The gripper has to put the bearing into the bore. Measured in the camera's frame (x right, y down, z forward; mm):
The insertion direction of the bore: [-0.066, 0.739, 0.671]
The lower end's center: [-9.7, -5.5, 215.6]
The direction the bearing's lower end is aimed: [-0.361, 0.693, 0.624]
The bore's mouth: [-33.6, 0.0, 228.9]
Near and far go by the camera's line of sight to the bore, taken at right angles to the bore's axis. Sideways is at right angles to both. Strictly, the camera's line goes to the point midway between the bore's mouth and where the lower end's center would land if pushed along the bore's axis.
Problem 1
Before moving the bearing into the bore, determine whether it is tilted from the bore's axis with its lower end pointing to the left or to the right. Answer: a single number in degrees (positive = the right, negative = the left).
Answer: -17

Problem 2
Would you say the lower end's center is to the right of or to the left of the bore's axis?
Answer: right

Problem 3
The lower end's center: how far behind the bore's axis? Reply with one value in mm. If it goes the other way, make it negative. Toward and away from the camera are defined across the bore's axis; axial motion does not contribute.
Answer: -7.7
